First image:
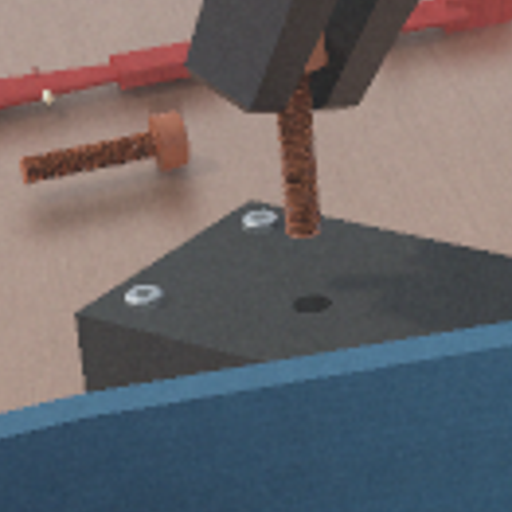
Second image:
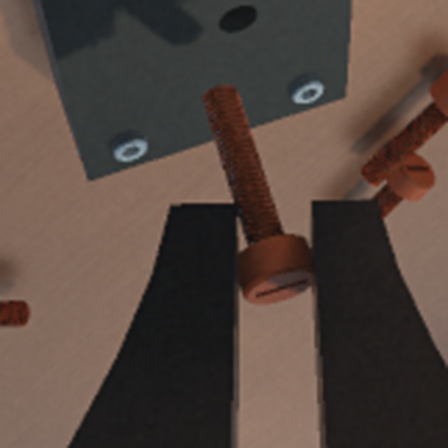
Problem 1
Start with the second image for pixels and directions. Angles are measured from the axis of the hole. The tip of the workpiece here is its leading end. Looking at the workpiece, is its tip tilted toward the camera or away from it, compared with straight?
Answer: toward

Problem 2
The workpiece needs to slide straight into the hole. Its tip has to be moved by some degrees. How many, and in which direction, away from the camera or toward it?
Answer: 2 degrees, away from the camera.

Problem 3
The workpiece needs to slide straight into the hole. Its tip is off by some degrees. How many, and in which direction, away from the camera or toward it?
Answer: 2 degrees, toward the camera.

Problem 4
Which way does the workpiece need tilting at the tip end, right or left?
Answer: Left

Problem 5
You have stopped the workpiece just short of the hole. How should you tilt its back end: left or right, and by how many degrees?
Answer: Right, 5°

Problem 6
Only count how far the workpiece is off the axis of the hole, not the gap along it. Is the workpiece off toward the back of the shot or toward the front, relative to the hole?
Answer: Toward the back

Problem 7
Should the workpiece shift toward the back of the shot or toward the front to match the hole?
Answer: Toward the front

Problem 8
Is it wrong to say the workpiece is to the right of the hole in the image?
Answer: Yes

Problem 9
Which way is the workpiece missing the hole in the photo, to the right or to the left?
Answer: It's missing it to the left.
